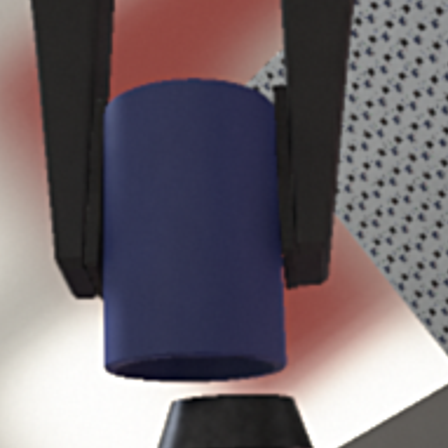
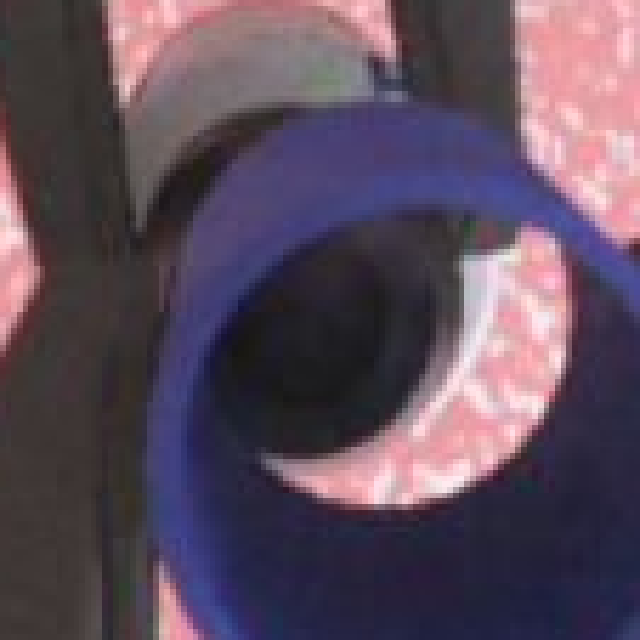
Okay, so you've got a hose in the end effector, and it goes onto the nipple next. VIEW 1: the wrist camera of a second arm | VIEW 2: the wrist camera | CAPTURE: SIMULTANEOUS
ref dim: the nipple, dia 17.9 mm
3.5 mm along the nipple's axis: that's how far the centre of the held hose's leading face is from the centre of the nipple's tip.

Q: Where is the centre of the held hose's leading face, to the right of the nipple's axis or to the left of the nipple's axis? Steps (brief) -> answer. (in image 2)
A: Leading end at [383, 312], nipple at [299, 318]
Gap along the axis ≈ 3.5 mm
Pushed straight on, it lands at [379, 301]
Its miss has a component of 79.1 px to the right
Scale that way ≈ 19.8 px/mm
Offset = 79.1 / 19.8 = 4.0 mm
Final answer: Right
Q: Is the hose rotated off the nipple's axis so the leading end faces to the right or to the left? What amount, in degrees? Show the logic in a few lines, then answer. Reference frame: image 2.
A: Leading end at [383, 312]
30 mm back along its center line: [428, 455]
If it were straight, that would be at [435, 443]
The difference has a component of 6.9 px to the left
At about 27.11 px/mm, that's 6.9 / 27.11 = 0.3 mm
Its tail end leans asin(0.3 / 30) = 1° that way, so its leading end points to the right
Final answer: Right, 1 degree
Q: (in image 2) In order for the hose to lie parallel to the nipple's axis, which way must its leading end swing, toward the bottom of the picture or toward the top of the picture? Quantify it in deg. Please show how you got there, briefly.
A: Leading end at [383, 312]
30 mm back along its center line: [428, 455]
If it were straight, that would be at [435, 443]
The difference has a component of 12.7 px toward the bottom of the picture
At about 28.24 px/mm, that's 12.7 / 28.24 = 0.4 mm
Its tail end leans asin(0.4 / 30) = 1° that way, so its leading end points toward the top of the picture
Final answer: Down, 1 degree
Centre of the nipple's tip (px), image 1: [232, 400]
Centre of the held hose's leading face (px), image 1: [195, 370]
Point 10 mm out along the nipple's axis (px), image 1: [228, 312]
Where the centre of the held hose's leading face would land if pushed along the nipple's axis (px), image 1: [196, 401]
